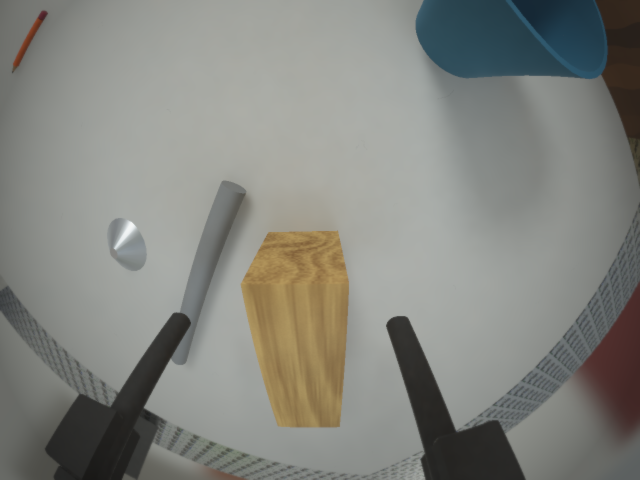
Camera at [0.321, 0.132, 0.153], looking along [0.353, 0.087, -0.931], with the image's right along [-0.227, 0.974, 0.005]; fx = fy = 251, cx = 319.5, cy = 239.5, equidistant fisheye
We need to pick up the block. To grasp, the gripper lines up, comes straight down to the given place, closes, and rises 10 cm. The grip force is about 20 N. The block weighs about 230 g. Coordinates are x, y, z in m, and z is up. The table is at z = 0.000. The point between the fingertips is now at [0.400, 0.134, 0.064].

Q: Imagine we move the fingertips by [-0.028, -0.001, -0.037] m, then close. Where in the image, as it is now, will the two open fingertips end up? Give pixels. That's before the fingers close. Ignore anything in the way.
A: [215, 241] and [385, 239]

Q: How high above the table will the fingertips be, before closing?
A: 0.027 m

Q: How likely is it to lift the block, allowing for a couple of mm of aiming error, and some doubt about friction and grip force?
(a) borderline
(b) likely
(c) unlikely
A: c
